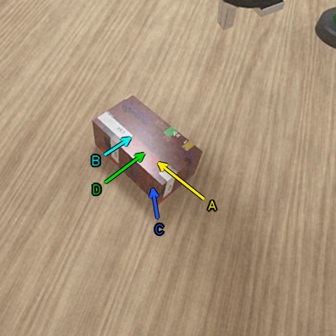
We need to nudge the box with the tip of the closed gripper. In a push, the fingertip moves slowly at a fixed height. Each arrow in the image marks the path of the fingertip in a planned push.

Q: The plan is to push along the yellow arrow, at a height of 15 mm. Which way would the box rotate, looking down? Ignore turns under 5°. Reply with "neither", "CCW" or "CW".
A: neither
